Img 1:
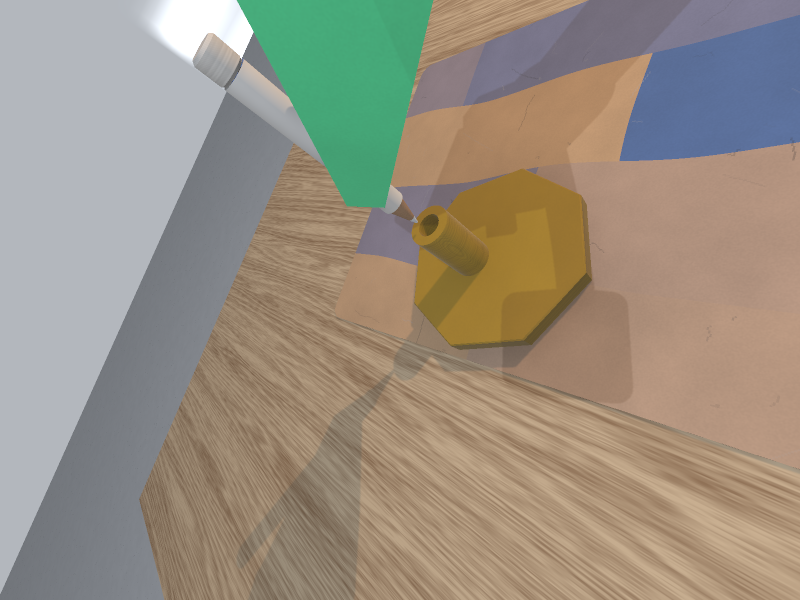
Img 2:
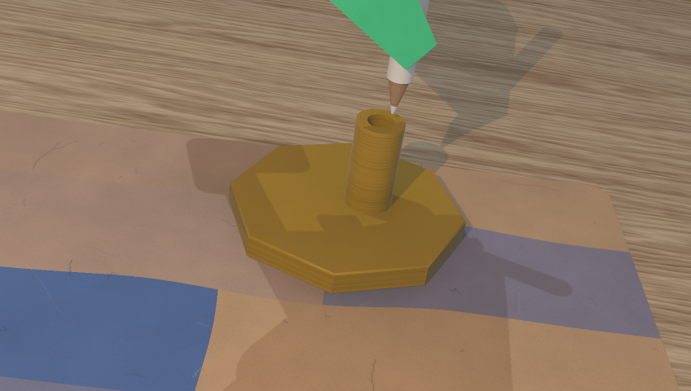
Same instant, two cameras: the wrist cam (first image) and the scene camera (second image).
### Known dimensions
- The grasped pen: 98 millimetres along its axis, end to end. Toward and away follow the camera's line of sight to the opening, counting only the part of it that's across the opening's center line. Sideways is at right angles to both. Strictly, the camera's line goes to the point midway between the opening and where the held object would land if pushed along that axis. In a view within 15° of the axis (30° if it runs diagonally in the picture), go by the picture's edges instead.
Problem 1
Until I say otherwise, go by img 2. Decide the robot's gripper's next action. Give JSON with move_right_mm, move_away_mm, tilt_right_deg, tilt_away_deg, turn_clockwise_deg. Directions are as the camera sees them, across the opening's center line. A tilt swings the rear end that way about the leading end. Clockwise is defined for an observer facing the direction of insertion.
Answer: {"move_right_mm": -4.0, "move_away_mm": -0.8, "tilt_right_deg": -1, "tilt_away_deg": 2, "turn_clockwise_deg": 0}
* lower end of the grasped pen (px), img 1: (416, 222)
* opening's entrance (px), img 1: (428, 225)
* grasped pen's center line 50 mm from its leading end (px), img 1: (333, 154)
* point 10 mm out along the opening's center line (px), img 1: (415, 214)
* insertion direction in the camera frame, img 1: [0.65, 0.30, 0.70]
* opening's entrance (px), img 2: (381, 121)
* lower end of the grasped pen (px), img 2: (392, 113)
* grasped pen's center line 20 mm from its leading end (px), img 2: (401, 69)
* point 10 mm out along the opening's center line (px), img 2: (384, 99)
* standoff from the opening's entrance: 3.9 mm
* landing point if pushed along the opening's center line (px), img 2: (390, 121)
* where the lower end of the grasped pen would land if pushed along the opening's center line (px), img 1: (422, 226)
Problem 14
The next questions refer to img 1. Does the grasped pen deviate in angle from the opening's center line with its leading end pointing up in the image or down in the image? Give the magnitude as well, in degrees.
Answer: down, 1°
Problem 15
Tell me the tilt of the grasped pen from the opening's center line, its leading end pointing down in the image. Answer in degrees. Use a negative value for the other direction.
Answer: 1
